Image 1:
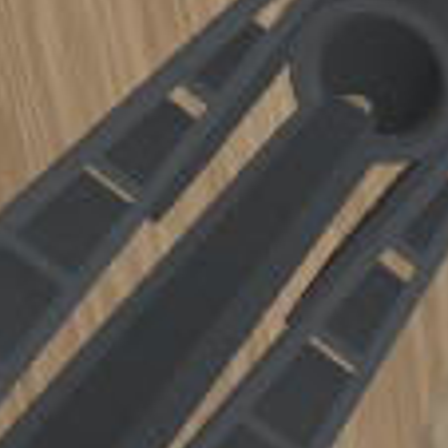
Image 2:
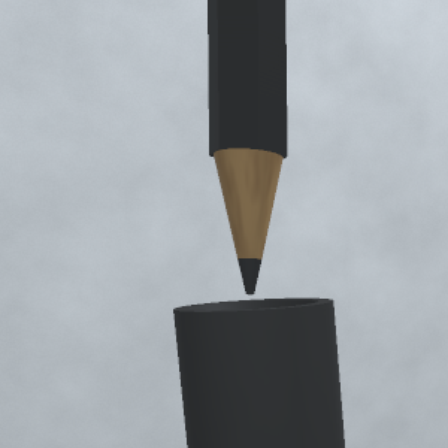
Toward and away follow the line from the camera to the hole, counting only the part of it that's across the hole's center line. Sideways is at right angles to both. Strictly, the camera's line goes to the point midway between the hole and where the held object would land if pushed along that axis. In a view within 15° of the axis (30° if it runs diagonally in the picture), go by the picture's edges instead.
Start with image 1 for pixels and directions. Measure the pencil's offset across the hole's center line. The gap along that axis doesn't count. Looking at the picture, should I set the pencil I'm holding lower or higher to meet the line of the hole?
higher
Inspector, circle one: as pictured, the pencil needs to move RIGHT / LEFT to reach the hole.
Right
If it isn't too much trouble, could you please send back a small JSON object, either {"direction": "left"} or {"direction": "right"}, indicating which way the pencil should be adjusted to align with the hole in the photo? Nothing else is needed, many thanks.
{"direction": "right"}
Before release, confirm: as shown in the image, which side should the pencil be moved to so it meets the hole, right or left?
Right
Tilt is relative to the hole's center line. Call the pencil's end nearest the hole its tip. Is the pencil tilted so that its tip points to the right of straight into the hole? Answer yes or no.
no
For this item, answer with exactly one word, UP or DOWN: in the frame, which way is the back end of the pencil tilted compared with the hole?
UP
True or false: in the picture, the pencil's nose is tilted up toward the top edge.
False
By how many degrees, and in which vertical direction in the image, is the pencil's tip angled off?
8° down
